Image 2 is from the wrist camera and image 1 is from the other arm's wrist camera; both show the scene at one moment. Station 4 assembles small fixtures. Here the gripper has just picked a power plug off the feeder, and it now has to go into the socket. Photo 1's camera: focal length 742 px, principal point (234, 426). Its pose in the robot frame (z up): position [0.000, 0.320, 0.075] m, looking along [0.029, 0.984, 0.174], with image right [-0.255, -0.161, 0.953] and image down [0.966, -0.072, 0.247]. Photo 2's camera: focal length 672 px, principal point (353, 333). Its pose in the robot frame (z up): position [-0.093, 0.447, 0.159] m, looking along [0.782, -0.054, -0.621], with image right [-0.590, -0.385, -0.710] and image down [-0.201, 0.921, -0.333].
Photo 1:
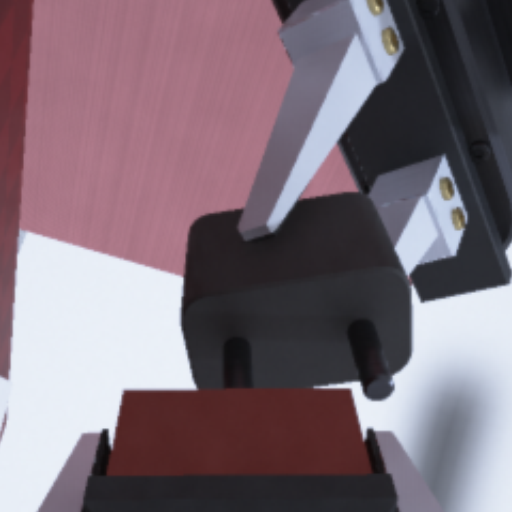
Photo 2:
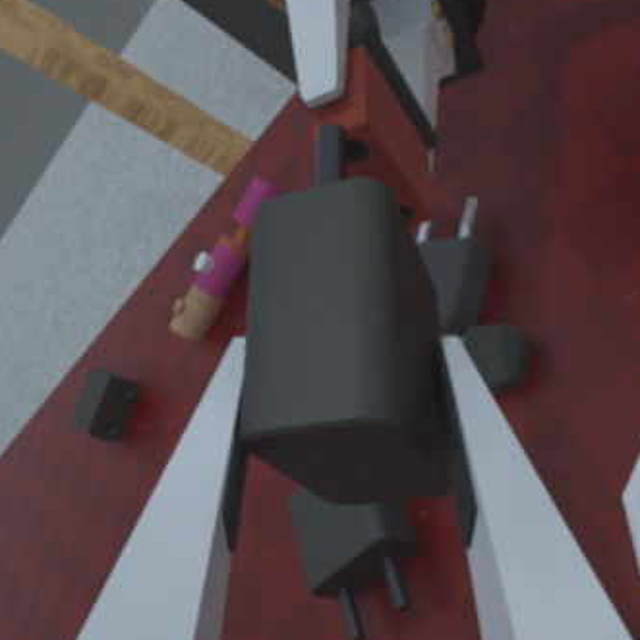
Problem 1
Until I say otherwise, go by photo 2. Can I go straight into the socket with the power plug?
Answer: Not yet. Roll the power plug 9.1° counterclockwise, as seen from its back end. Move the power plug 0.0043 m right and 0.0087 m to the far side. Then slide it straight in.

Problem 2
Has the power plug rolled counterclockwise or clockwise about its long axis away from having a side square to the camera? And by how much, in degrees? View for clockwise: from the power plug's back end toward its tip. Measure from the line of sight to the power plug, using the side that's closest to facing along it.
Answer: Counterclockwise, 18.1°

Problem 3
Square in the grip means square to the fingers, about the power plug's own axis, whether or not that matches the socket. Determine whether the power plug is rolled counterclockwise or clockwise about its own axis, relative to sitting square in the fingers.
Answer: Counterclockwise
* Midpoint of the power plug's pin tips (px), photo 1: (308, 399)
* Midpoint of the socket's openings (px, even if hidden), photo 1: (237, 417)
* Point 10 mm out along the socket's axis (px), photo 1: (236, 376)
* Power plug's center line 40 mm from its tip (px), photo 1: (287, 272)
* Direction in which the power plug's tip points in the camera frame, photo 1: [0.01, 0.60, -0.80]
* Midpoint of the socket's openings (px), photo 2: (378, 185)
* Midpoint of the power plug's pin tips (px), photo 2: (352, 171)
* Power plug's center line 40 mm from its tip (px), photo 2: (356, 405)
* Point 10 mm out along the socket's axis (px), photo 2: (380, 232)
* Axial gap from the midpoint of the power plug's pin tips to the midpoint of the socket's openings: 0.0043 m
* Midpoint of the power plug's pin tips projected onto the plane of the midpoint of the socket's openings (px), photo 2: (351, 151)
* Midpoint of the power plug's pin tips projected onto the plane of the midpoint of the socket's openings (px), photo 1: (311, 418)
